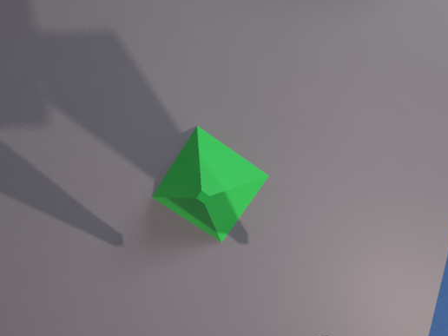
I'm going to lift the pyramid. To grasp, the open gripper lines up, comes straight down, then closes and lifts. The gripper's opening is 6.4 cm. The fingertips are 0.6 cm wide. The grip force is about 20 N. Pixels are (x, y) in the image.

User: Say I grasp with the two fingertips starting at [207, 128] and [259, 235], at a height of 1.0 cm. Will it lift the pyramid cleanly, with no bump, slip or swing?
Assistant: No
